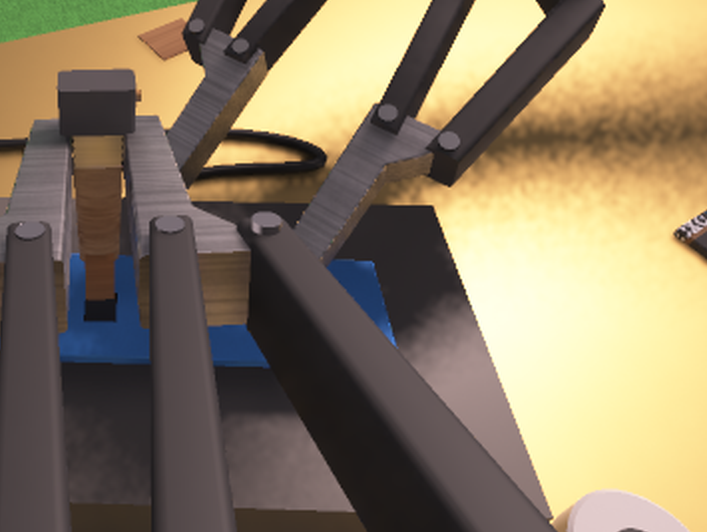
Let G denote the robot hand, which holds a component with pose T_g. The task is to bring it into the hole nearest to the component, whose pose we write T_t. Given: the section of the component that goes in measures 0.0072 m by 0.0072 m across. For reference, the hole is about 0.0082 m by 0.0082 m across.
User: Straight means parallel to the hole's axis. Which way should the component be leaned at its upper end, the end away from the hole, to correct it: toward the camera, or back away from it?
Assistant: Toward the camera

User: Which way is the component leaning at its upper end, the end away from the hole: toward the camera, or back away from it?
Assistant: Back away from it

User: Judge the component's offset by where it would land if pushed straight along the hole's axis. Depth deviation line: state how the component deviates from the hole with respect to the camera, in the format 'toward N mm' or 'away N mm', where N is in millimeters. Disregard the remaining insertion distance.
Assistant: away 4.6 mm
